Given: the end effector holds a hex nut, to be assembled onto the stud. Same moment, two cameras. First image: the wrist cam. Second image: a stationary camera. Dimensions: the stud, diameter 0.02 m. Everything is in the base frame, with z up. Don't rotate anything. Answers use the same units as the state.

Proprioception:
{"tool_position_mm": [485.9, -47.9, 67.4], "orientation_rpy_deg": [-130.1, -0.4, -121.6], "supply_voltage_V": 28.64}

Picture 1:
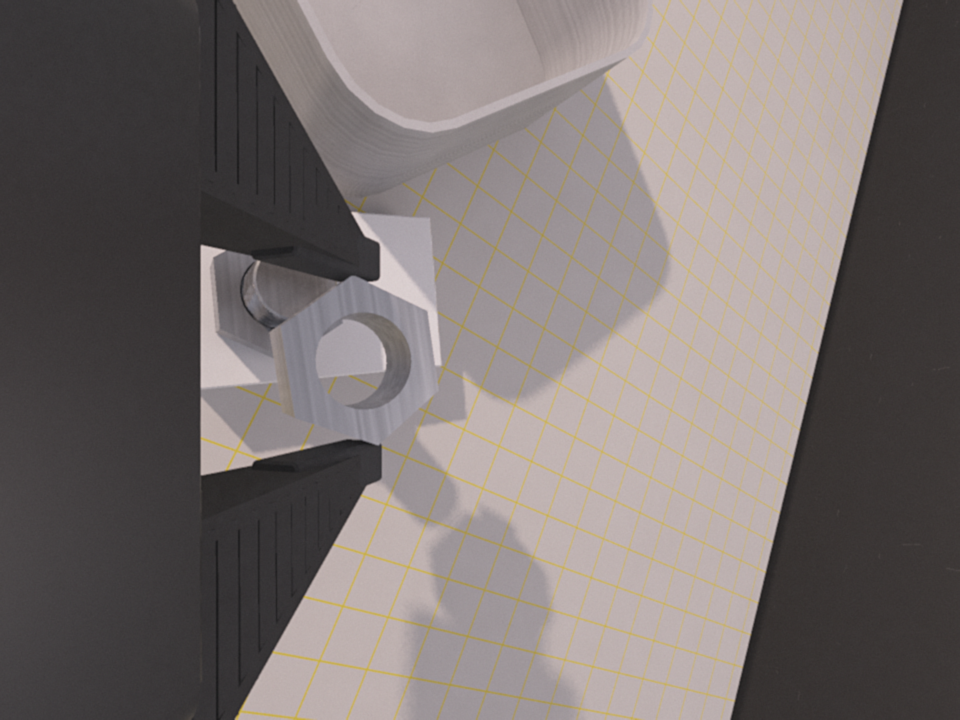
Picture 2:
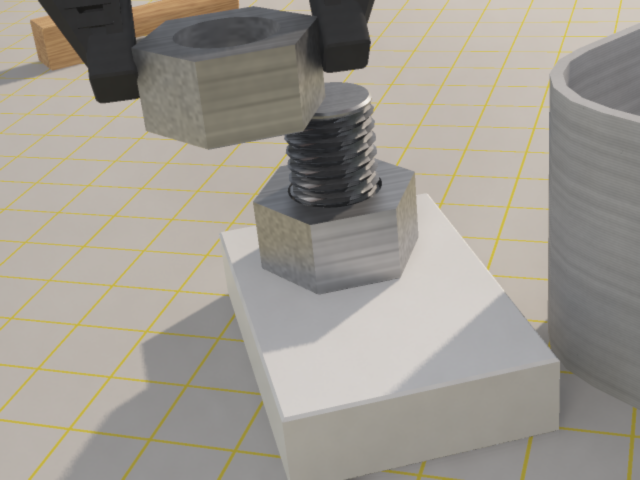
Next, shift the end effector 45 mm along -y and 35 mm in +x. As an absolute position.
[520.9, -92.9, 67.4]
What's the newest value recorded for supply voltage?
28.64 V
